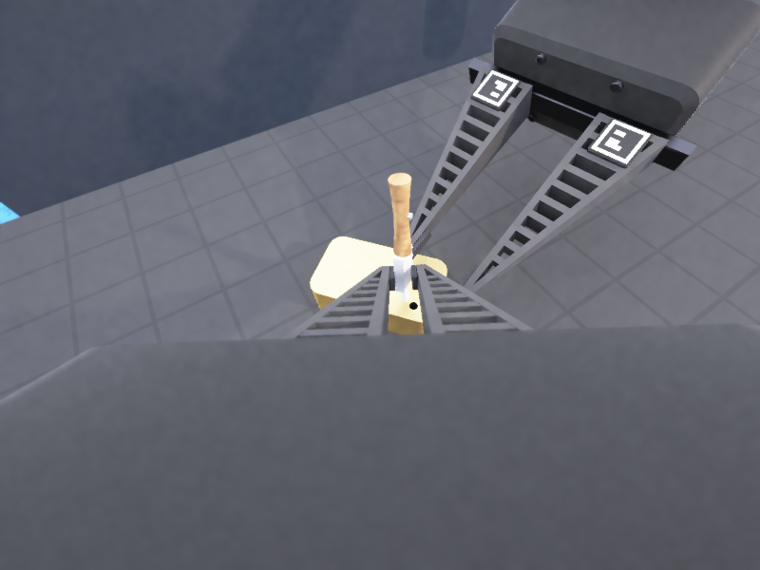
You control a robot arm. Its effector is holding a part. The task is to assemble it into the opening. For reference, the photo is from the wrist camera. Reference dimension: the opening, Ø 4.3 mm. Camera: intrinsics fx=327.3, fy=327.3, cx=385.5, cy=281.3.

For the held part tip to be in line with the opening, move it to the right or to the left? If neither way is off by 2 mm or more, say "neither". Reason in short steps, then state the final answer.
Lower end at (405, 299), opening at (413, 305)
Gap along the axis ≈ 3.2 mm
Pushed straight in, it lands at (404, 302)
Its miss has a component of 8.9 px to the left
Scale that way ≈ 2.03 px/mm
Offset = 8.9 / 2.03 = 4.4 mm
So: right
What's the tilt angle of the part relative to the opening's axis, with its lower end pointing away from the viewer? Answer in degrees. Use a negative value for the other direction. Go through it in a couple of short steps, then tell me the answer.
Lower end at (405, 299)
50 mm back along its center line: (401, 215)
If it were straight, that would be at (408, 230)
The difference has a component of 15.7 px away from the viewer
At about 2.03 px/mm, that's 15.7 / 2.03 = 7.7 mm
Its rear end leans asin(7.7 / 50) = 9° that way, so its lower end points toward the viewer
So: -9
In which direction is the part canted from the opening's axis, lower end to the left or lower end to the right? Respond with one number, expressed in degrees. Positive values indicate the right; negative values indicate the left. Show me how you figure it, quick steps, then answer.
Lower end at (405, 299)
50 mm back along its center line: (401, 215)
If it were straight, that would be at (408, 230)
The difference has a component of 8.3 px to the left
At about 2.73 px/mm, that's 8.3 / 2.73 = 3.0 mm
Its rear end leans asin(3.0 / 50) = 3° that way, so its lower end points to the right
So: 3
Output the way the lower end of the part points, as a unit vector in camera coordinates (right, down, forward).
[0.07, 0.67, 0.74]
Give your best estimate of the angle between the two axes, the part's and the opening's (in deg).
10°
